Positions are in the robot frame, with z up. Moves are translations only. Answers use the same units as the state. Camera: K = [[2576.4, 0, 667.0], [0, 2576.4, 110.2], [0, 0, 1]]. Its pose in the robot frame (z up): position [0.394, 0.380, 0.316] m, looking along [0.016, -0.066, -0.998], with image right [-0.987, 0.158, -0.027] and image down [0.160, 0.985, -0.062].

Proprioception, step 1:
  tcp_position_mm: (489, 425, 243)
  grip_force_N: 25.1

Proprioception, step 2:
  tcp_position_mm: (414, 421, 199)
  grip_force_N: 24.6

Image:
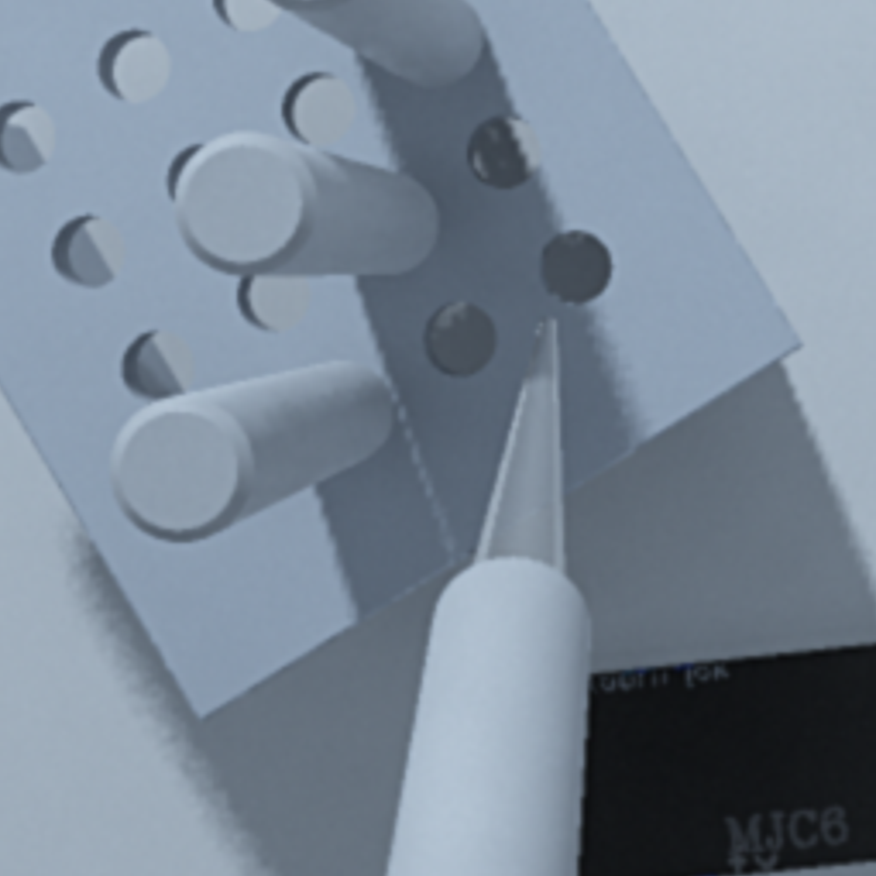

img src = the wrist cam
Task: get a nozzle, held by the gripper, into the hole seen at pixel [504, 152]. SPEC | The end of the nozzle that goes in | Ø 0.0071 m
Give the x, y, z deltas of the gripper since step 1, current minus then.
(-75, -4, -44)

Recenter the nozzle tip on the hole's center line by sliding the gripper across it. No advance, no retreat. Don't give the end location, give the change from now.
(5, -18, 0)
